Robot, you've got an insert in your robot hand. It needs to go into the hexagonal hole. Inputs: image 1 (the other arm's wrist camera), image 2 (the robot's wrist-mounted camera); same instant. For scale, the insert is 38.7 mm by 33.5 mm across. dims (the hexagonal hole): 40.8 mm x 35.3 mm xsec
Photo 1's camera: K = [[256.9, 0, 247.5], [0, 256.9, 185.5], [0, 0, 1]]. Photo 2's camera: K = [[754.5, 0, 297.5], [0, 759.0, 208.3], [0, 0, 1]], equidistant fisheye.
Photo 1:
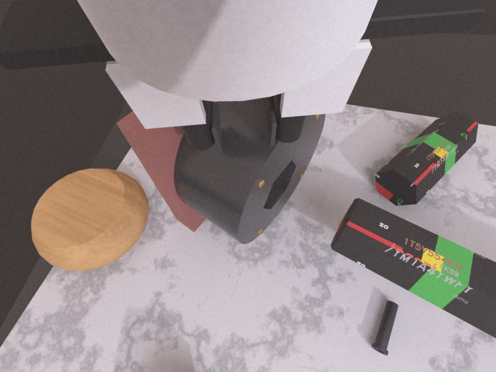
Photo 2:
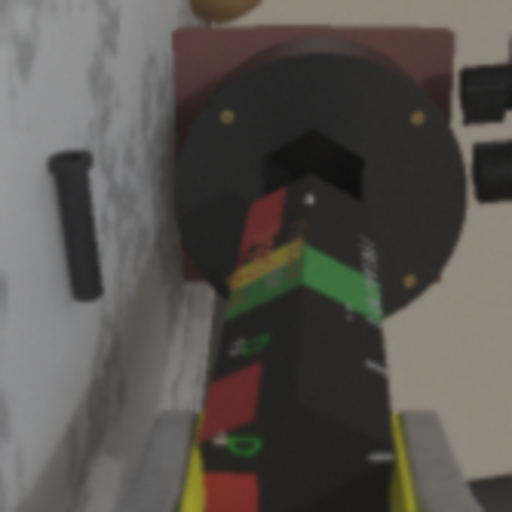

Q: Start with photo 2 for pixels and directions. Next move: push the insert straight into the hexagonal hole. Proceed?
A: Not yet. Tilt the insert's tail end 5° toward the camera, pivoting on its tip. Shift the insert 1.1 mm right. Then guide it straight in.
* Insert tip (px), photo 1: [343, 222]
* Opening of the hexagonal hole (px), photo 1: [280, 186]
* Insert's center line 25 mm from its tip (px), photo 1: [384, 243]
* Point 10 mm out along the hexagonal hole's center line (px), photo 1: [293, 193]
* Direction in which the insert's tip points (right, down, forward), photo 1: [-0.85, -0.44, 0.27]
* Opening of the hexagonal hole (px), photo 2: [312, 186]
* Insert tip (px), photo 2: [309, 236]
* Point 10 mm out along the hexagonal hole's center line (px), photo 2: [312, 196]
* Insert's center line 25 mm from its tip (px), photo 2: [307, 279]
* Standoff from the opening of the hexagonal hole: 45.5 mm
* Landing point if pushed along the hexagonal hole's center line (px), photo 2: [309, 188]
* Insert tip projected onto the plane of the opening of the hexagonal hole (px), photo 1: [281, 186]
